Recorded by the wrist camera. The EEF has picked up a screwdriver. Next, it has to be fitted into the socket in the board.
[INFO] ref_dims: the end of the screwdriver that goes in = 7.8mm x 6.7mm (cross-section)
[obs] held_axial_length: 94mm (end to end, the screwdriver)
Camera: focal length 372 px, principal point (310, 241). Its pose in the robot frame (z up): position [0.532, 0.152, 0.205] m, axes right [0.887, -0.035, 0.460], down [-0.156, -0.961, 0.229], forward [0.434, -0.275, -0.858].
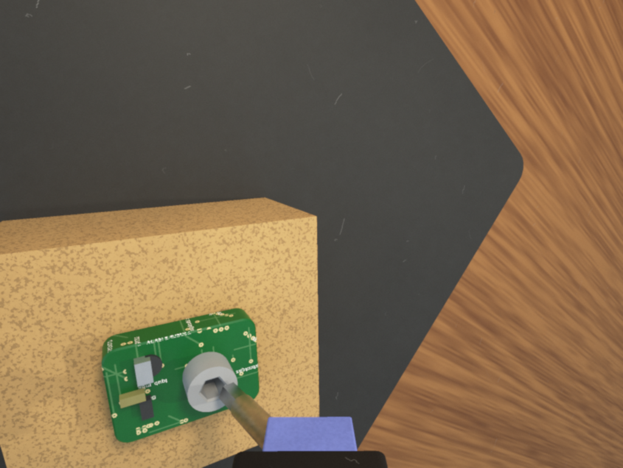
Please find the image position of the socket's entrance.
(213, 389)
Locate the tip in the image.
(228, 392)
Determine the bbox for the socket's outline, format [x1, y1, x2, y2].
[201, 378, 224, 400]
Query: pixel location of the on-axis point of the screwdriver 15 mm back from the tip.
(249, 413)
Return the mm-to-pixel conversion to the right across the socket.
3.2
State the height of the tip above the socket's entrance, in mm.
2.0
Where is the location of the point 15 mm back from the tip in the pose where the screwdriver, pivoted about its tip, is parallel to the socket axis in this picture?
(241, 420)
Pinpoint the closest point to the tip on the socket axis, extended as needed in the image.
(214, 392)
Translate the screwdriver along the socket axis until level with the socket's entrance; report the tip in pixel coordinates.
(227, 389)
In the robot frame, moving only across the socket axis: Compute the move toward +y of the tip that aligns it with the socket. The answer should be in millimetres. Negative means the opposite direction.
1.7
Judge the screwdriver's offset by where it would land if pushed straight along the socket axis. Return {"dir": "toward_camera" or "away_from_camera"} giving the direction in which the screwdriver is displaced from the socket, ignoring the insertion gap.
{"dir": "away_from_camera"}
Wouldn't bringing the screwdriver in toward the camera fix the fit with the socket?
Yes
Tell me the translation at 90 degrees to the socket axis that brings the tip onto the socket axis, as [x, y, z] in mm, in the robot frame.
[-4.6, 1.7, 0.0]
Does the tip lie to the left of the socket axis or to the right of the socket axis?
right
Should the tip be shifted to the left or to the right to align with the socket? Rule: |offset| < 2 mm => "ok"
left
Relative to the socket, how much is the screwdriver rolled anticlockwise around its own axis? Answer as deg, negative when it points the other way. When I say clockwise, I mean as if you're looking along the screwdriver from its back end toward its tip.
-1
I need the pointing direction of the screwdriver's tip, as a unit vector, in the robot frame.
[-0.17, -0.08, -0.98]
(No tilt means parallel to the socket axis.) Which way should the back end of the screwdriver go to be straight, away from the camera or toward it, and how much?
Away from the camera, 2 degrees.
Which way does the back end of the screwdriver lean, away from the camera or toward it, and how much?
Toward the camera, 2 degrees.
